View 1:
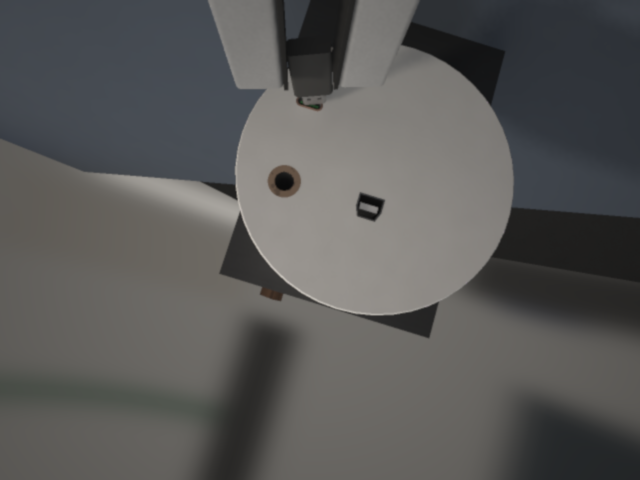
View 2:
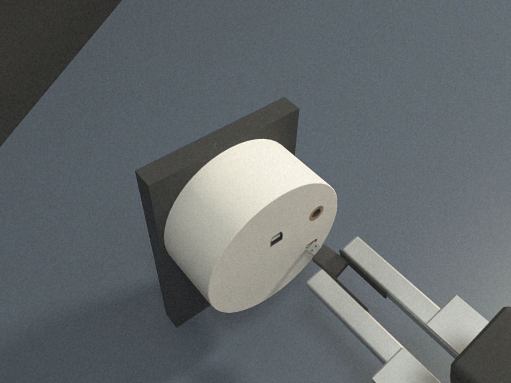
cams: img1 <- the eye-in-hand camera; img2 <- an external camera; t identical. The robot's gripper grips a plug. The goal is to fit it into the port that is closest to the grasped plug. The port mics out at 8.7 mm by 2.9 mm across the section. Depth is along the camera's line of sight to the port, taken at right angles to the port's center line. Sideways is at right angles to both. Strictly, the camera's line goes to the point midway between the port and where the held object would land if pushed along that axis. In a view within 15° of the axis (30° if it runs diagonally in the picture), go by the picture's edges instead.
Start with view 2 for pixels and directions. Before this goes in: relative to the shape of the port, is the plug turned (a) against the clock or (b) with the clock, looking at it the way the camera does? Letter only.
a
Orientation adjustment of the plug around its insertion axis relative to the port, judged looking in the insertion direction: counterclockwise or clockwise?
clockwise
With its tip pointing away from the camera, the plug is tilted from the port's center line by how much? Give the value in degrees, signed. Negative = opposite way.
-4
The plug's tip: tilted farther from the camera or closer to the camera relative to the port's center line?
closer
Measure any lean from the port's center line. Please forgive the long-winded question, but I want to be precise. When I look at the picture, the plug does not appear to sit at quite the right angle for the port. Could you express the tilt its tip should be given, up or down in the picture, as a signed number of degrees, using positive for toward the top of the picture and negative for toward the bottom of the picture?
+5°
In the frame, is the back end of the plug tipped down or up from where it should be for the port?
up
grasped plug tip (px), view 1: [314, 101]
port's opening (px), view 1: [309, 103]
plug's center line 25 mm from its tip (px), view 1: [308, 48]
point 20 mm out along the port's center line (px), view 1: [311, 66]
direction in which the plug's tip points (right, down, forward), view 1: [0.08, 0.13, 0.99]
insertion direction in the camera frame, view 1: [-0.03, 0.09, 1.00]
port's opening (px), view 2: [311, 243]
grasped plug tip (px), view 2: [310, 246]
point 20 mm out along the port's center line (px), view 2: [333, 263]
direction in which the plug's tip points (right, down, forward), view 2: [-0.71, -0.54, 0.46]
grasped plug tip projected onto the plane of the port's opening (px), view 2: [309, 245]
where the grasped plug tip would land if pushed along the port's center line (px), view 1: [314, 102]
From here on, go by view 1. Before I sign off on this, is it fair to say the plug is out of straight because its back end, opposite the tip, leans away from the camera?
Yes
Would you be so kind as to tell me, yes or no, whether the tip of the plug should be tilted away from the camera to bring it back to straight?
Yes
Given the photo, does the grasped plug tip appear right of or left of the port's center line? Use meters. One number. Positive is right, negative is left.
0.002
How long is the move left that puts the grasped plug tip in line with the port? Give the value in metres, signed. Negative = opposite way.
0.002
